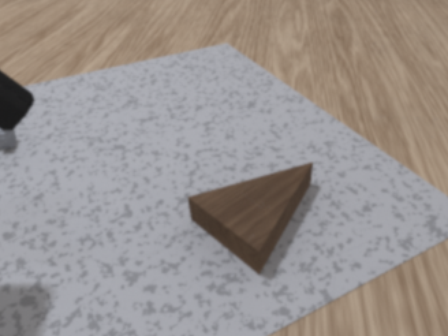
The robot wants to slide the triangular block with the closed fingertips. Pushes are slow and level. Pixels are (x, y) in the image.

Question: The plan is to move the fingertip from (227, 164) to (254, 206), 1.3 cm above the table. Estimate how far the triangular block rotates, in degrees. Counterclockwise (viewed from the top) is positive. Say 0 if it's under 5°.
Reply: 0
